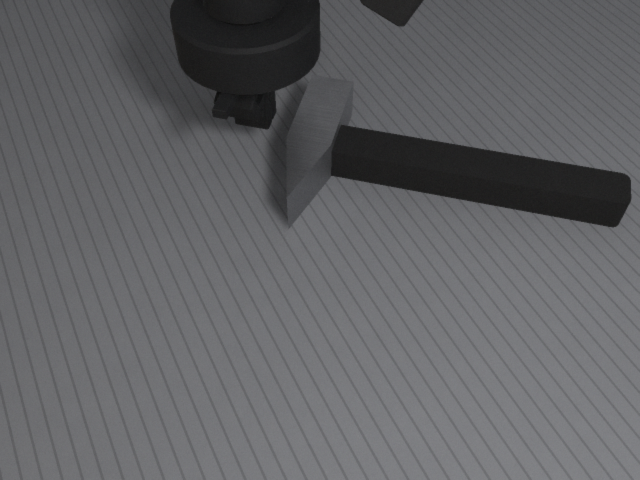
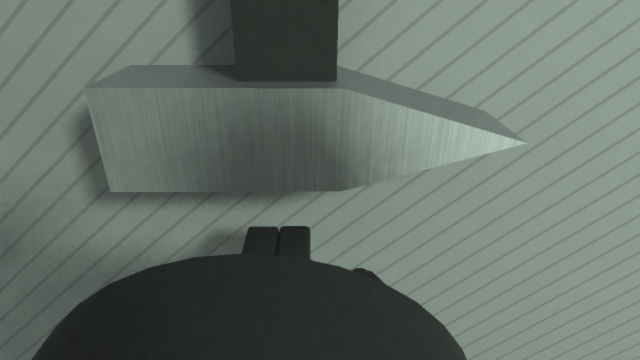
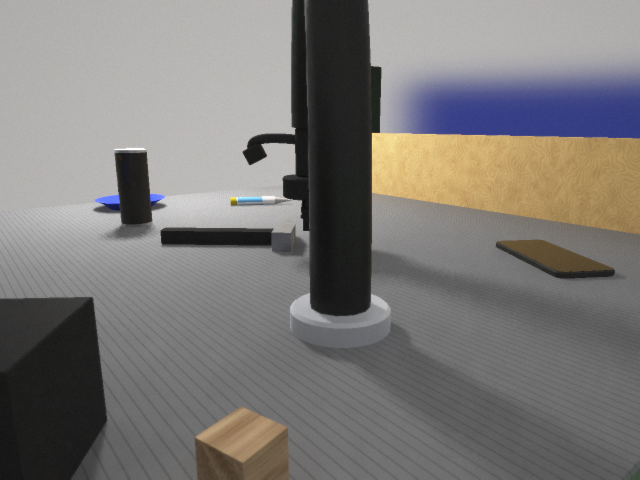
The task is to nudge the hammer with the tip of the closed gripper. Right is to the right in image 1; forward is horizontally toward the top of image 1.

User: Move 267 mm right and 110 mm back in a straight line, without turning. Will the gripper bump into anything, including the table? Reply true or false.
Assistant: true
